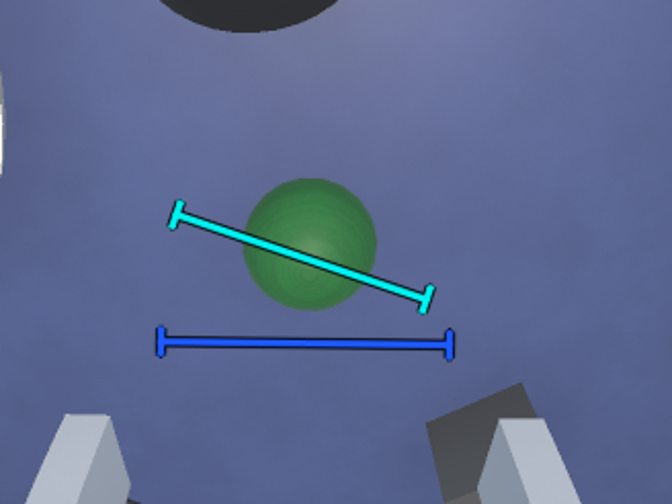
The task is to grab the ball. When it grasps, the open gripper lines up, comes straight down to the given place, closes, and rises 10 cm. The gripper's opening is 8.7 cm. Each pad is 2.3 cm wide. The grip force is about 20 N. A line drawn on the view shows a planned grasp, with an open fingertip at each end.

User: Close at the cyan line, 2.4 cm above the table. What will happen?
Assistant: It's held firmly, and lifts cleanly.
